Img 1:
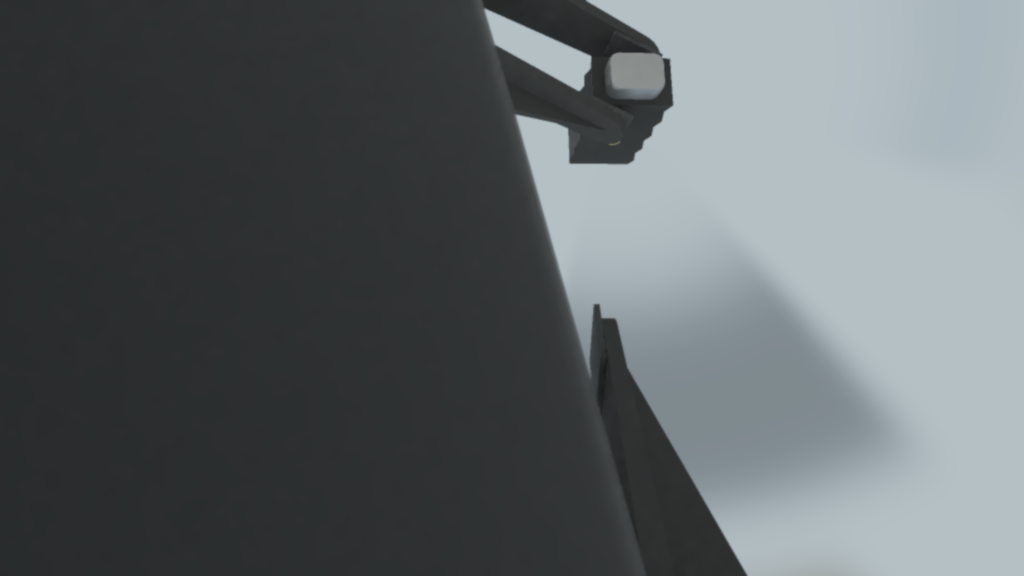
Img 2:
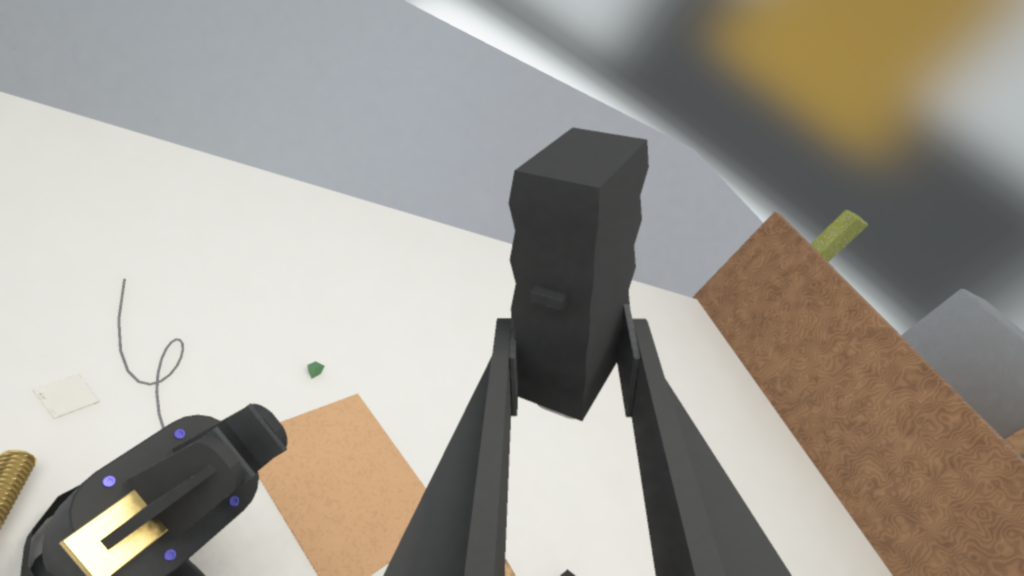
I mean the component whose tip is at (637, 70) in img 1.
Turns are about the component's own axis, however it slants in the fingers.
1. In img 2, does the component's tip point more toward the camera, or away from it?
Away

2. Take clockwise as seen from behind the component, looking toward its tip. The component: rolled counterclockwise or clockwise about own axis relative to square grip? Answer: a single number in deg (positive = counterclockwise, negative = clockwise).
-26.7

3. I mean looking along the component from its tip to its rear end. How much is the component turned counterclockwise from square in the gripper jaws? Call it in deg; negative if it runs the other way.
26.7
